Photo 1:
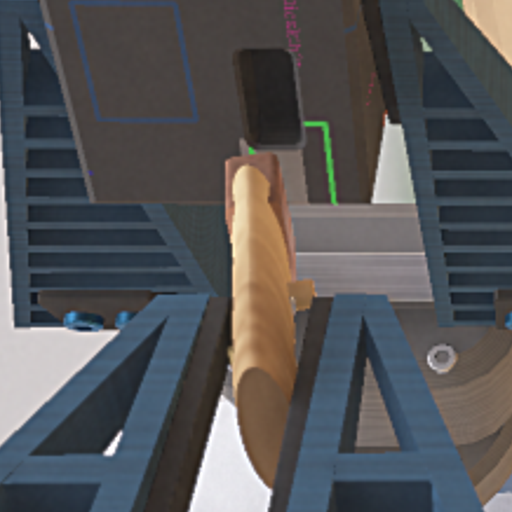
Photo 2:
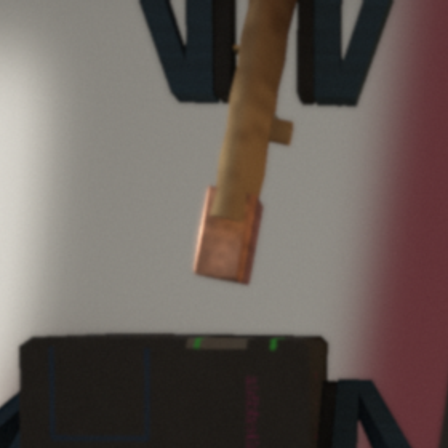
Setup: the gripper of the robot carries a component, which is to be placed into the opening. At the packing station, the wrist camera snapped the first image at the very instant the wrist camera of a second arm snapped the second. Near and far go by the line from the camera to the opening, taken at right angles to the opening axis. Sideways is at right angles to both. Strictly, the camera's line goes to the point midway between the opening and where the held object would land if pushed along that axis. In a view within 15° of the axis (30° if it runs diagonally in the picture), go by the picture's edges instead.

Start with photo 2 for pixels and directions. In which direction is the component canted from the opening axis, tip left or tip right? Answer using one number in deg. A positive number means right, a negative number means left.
-10
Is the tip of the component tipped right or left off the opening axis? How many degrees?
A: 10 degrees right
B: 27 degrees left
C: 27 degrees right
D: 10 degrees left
D
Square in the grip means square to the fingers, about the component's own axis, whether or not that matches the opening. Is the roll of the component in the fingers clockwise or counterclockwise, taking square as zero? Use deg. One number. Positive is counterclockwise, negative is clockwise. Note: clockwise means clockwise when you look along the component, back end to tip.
3
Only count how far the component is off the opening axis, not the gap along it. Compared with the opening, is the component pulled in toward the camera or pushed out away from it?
Pulled in
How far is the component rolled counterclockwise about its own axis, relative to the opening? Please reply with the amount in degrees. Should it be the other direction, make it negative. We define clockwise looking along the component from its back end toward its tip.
3
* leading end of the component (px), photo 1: (260, 197)
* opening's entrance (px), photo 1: (270, 100)
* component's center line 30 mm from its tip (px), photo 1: (267, 400)
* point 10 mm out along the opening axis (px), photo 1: (253, 153)
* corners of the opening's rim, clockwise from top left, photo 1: (235, 51), (290, 51), (302, 146), (250, 146)
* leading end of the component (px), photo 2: (222, 280)
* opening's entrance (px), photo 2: (241, 336)
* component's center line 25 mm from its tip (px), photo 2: (264, 47)
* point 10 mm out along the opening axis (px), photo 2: (241, 250)
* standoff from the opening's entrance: 6.2 mm
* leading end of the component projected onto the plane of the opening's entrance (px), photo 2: (222, 337)
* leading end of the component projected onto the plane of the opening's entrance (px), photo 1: (270, 164)
